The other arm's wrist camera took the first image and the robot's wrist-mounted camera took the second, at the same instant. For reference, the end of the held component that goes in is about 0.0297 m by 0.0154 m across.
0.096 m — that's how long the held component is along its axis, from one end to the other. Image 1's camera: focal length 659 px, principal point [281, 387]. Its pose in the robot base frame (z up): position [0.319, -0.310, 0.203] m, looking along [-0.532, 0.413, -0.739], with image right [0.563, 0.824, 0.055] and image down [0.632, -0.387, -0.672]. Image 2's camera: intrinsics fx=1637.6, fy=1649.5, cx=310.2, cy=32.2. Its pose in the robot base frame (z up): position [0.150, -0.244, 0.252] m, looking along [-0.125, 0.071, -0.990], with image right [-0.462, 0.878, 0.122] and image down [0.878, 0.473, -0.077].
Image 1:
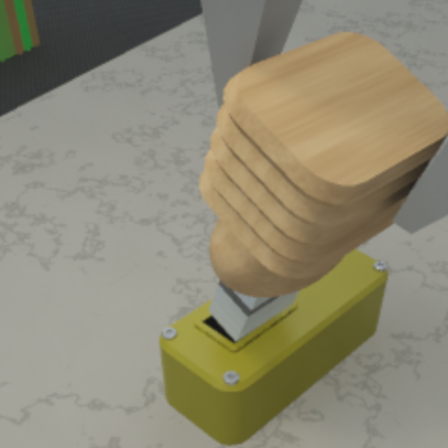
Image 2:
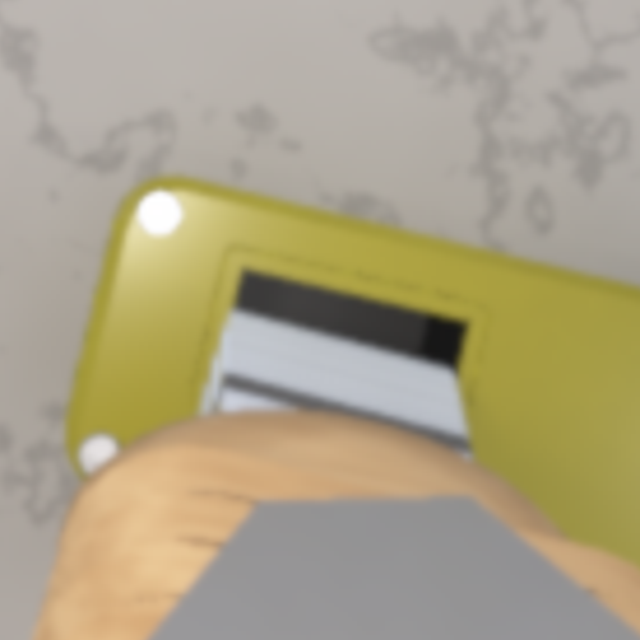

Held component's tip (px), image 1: [250, 309]
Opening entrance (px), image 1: [246, 312]
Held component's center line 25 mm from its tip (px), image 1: [269, 269]
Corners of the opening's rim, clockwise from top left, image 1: [201, 321], [258, 284], [290, 304], [234, 344]
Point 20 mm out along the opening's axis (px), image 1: [247, 270]
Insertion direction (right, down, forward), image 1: [-0.06, 0.67, 0.74]
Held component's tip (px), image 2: [324, 390]
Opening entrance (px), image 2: [342, 358]
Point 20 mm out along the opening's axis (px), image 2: [365, 378]
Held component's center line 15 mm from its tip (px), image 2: [327, 449]
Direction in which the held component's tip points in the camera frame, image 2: [-0.02, -0.26, 0.97]
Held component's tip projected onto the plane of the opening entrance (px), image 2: [318, 384]
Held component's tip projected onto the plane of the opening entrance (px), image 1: [250, 320]

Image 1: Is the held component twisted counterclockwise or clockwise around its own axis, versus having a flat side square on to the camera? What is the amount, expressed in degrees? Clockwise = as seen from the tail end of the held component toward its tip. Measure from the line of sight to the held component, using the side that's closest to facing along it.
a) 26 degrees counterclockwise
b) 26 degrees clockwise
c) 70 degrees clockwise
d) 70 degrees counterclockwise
b

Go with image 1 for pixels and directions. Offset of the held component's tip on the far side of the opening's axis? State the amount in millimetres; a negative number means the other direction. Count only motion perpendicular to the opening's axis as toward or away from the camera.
-4.3

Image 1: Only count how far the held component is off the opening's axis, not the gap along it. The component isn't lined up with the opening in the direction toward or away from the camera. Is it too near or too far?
Too near

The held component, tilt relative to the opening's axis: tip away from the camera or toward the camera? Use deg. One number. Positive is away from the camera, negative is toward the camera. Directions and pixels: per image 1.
15

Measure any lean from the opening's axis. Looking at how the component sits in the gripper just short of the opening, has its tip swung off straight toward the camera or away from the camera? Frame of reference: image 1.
Its tip has swung 15° away from the camera.

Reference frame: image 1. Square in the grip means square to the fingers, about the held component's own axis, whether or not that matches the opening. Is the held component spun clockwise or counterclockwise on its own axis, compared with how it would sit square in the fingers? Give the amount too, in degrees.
Clockwise, 18 degrees
